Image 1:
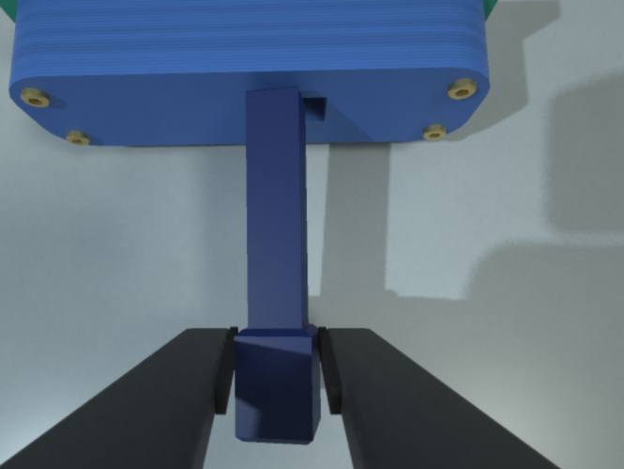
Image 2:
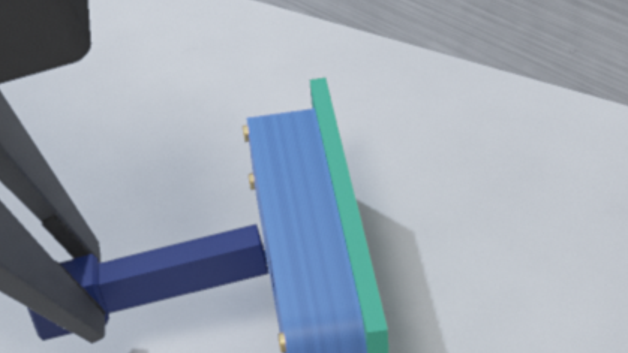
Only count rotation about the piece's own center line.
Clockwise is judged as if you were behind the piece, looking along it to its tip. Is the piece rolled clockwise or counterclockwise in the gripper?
Counterclockwise
